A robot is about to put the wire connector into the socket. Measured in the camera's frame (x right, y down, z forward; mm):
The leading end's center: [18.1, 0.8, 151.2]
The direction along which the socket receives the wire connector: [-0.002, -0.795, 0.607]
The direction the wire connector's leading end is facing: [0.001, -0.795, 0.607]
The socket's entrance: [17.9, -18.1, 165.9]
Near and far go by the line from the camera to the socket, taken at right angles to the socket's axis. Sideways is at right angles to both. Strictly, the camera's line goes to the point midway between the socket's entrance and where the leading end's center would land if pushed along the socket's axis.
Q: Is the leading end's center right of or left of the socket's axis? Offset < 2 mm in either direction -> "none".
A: none
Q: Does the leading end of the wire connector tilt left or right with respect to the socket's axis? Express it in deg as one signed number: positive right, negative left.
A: 0
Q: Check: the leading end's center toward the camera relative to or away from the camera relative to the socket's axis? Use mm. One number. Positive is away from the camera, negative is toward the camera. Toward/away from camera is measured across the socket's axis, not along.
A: 0
